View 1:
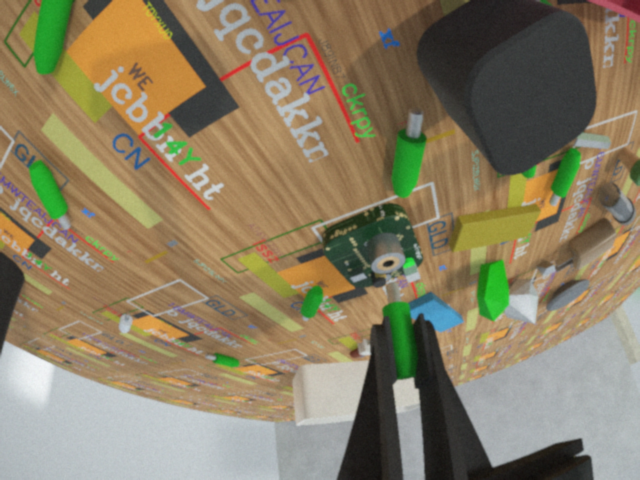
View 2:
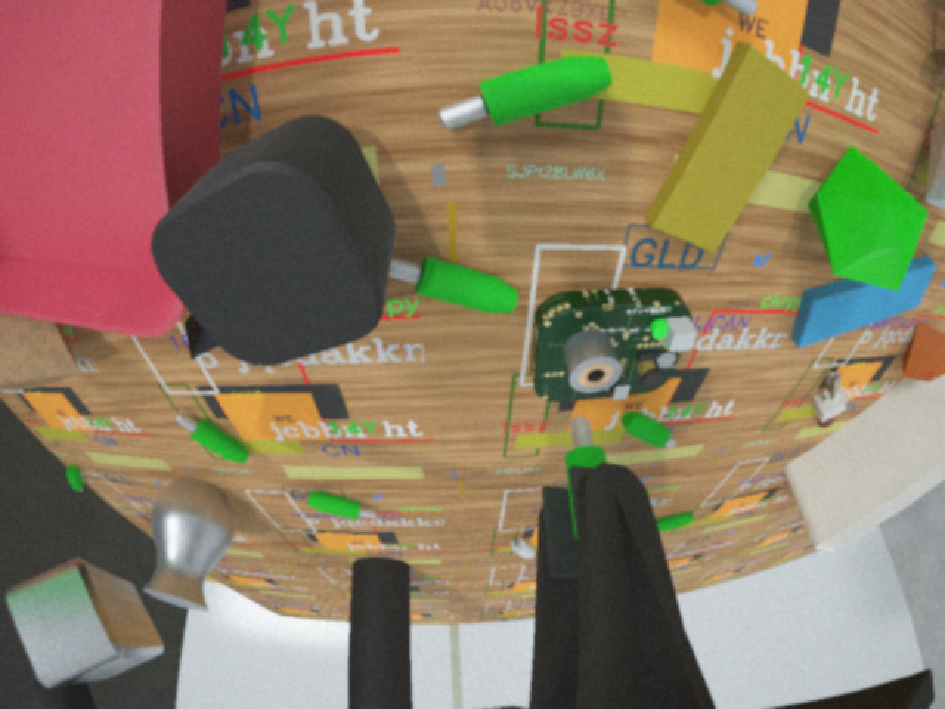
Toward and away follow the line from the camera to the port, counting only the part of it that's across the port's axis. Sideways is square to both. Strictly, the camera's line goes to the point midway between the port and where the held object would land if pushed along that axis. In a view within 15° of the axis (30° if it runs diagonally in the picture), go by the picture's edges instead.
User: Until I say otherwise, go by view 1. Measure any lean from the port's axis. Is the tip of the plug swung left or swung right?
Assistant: It's swung right.
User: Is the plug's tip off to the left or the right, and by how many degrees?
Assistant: The right, 5°
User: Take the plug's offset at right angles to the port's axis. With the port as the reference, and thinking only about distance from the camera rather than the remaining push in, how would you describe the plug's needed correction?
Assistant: Further from the camera
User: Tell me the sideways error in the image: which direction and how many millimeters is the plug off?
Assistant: Left, 1.1 mm
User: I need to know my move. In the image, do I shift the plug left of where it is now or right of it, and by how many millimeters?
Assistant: Right of it, 1.1 mm
